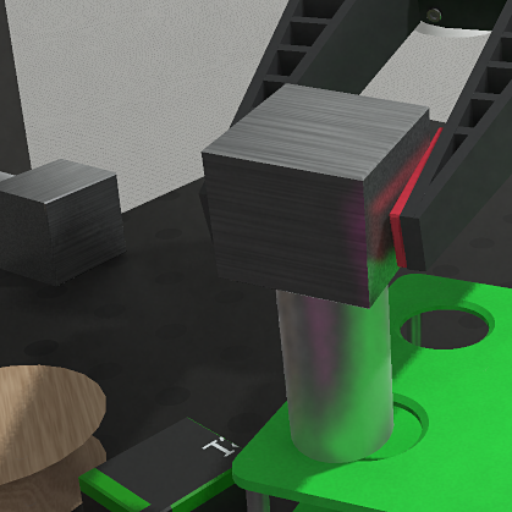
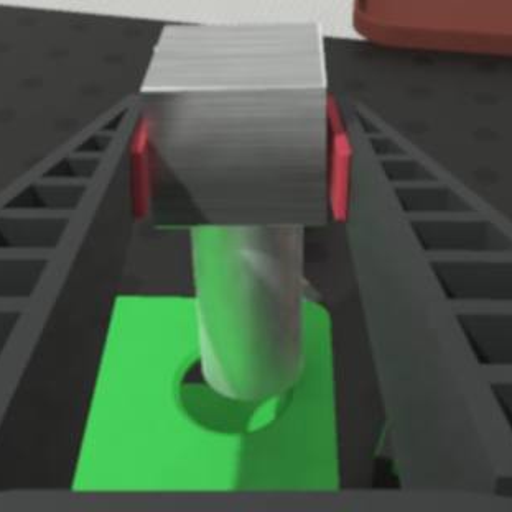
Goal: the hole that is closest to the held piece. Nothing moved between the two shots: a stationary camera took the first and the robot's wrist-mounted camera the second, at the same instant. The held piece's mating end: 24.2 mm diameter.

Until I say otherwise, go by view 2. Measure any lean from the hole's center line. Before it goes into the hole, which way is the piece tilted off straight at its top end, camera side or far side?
Far side

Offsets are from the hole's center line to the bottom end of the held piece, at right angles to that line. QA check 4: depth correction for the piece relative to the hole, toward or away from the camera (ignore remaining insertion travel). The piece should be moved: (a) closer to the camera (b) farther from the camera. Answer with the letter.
a

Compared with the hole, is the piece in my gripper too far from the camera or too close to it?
It's too far from the camera.

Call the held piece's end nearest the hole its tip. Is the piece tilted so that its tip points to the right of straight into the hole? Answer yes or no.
yes

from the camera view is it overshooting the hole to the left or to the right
to the right

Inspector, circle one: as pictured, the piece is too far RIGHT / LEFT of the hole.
Right
